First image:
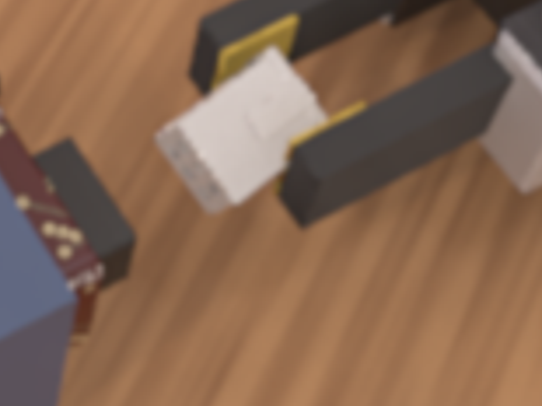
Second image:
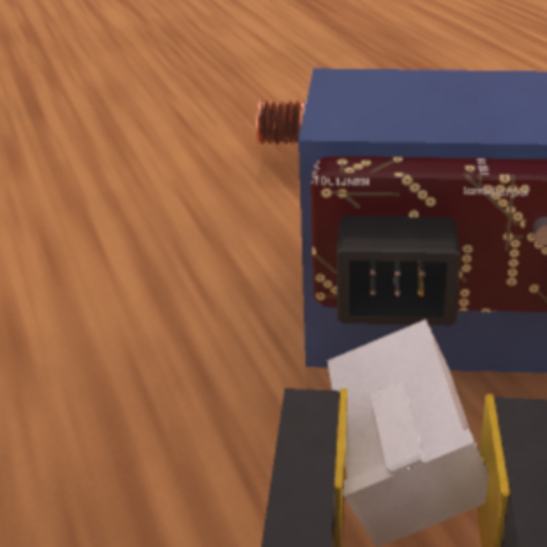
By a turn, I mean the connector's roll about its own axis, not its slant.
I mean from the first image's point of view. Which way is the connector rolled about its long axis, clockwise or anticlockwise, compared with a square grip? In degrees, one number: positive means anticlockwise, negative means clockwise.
-22.7
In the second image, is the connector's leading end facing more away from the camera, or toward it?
away
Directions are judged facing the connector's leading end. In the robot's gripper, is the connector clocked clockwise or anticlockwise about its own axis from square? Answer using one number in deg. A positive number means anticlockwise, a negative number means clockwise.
-22.7
